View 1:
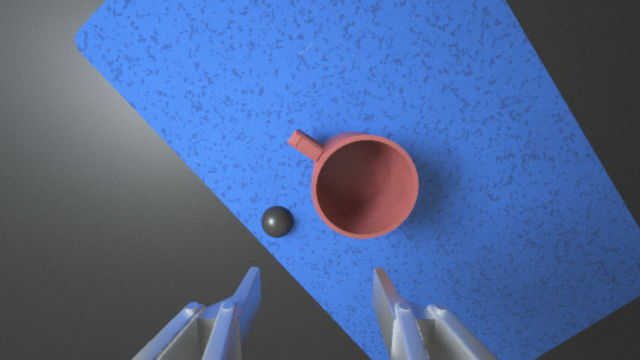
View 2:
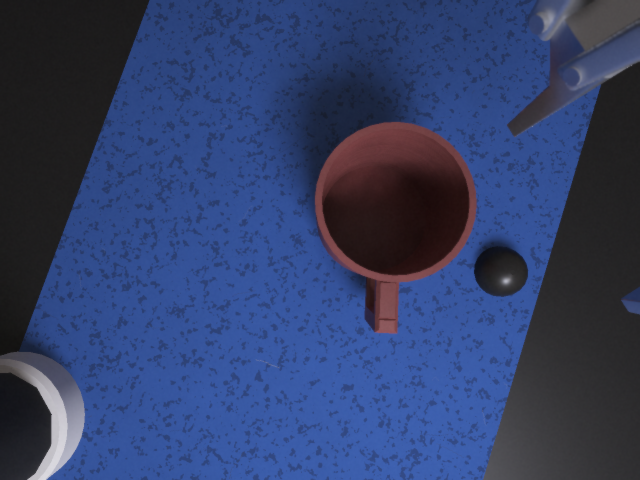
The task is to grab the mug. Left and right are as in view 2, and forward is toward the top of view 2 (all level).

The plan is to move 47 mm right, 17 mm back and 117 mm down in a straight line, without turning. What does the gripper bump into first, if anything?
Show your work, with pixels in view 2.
Path of the gripper's tip: (594, 199) to (529, 255)
Height above the table: 136 mm to 19 mm
Nothing is in the way.
Answer: Nothing
